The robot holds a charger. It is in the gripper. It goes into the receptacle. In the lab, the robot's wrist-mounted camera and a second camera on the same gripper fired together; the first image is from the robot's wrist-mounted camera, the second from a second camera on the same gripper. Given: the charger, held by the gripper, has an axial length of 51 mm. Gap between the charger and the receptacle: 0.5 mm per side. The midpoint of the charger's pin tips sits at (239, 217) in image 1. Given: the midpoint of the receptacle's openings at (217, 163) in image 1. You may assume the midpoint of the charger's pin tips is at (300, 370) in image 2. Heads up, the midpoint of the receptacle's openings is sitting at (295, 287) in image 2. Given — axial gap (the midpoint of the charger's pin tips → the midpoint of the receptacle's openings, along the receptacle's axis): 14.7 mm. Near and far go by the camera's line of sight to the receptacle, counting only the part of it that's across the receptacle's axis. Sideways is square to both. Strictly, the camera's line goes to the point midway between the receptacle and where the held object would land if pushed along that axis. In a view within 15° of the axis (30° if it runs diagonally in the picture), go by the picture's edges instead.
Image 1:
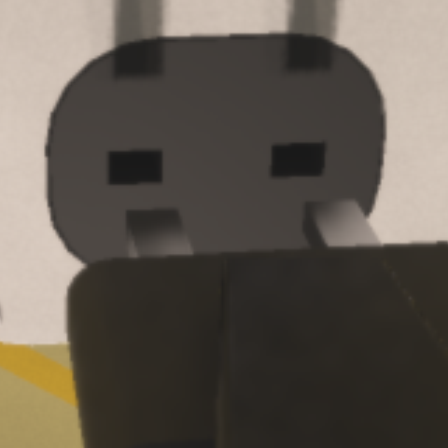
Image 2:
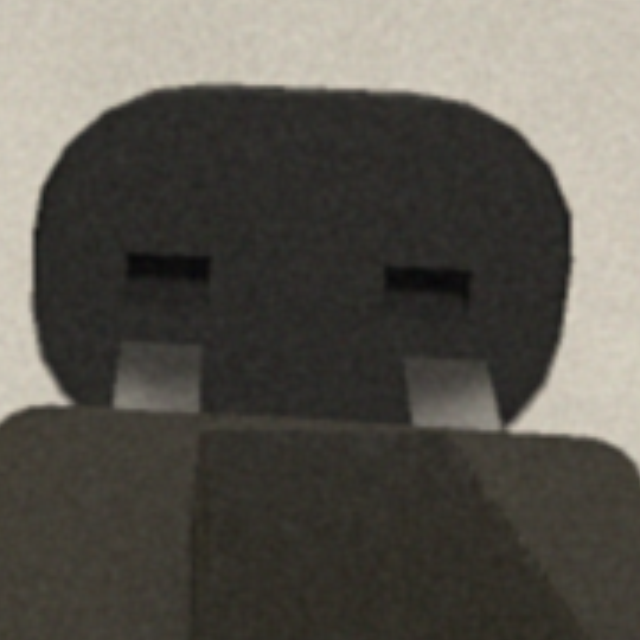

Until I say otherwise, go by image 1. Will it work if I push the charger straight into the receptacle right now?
Yes. It's lined up and straight, so push it straight in.
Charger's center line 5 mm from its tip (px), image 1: (248, 237)
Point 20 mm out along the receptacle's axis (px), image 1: (248, 238)
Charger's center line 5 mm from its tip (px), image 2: (301, 401)
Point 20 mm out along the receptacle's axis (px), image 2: (301, 403)
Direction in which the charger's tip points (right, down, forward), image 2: [0.11, -0.43, 0.90]
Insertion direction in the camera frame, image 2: [0.11, -0.43, 0.90]
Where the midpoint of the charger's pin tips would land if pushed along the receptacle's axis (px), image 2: (296, 287)
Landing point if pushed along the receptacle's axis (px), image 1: (216, 163)
